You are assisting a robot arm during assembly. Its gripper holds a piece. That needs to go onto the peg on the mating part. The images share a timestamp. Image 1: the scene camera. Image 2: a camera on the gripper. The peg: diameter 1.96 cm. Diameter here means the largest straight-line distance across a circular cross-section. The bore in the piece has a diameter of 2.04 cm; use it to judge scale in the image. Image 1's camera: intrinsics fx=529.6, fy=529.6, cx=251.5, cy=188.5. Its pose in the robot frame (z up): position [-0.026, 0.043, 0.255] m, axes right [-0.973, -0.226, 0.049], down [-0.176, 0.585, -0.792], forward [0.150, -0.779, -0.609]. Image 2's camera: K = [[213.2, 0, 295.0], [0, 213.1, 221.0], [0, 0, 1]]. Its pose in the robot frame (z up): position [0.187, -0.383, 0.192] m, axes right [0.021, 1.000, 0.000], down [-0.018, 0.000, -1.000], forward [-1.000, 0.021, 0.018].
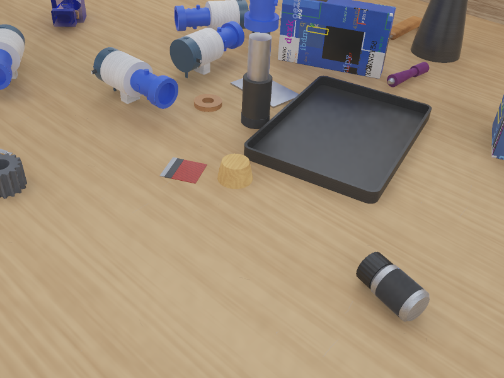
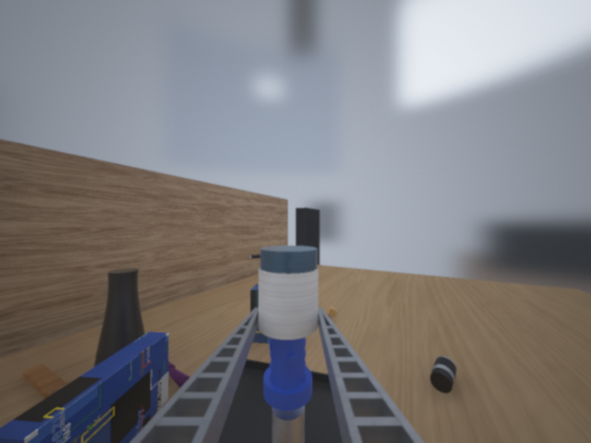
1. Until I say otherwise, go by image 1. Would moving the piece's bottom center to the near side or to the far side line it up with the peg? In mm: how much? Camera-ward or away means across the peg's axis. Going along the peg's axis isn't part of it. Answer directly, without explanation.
0.3 mm to the near side
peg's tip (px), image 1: (260, 36)
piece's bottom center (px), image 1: (261, 26)
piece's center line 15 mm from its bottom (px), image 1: (262, 8)
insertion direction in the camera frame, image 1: [-0.05, 0.79, 0.61]
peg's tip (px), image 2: (288, 405)
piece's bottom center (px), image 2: (287, 390)
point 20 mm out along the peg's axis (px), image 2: (288, 372)
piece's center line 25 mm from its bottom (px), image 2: (288, 348)
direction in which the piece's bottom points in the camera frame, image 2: [-0.01, 1.00, -0.02]
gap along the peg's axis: 8.9 mm
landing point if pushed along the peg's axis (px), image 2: (287, 405)
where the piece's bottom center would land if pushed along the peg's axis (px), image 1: (260, 36)
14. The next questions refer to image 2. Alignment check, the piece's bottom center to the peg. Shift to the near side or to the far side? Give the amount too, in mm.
0.0 mm
